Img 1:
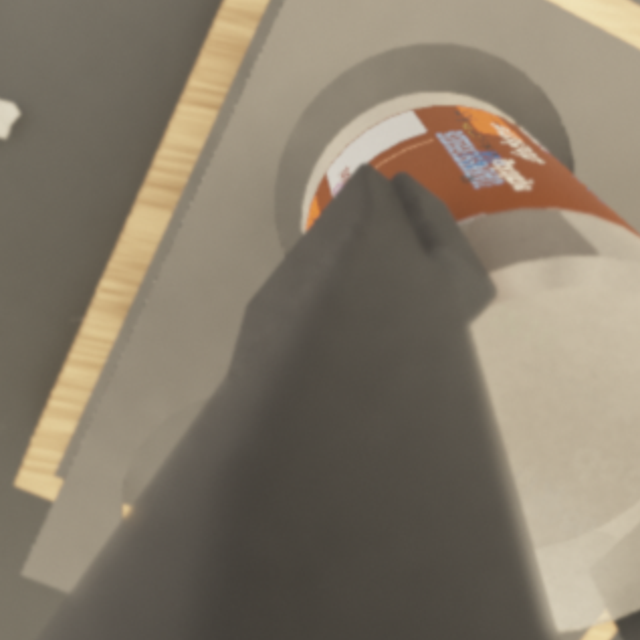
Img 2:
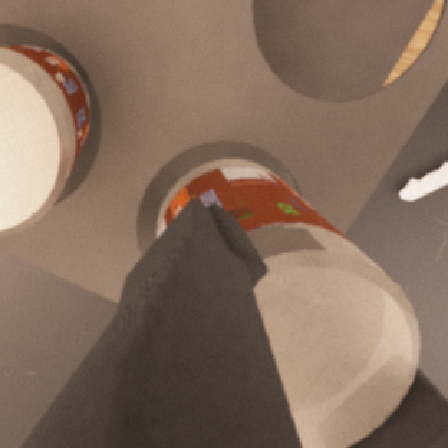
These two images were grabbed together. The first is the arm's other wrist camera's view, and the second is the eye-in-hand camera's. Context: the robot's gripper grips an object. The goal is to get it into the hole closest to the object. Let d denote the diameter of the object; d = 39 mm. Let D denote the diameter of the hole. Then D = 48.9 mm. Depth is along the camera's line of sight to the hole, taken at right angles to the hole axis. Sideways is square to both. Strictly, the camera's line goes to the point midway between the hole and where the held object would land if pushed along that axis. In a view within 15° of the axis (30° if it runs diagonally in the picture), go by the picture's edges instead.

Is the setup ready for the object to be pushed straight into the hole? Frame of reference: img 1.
Yes. It's lined up and straight, so slide it straight in.
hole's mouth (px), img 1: (423,199)
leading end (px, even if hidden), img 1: (423,215)
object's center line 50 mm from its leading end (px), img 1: (483,329)
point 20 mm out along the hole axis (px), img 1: (442,235)
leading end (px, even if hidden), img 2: (225,228)
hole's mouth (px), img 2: (219,227)
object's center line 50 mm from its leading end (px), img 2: (258,291)
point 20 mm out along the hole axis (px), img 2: (230,247)
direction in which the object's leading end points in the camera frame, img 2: [0.01, -0.44, 0.90]
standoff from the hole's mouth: 5 mm
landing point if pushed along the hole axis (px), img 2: (222,223)
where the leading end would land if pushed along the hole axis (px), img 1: (419,206)
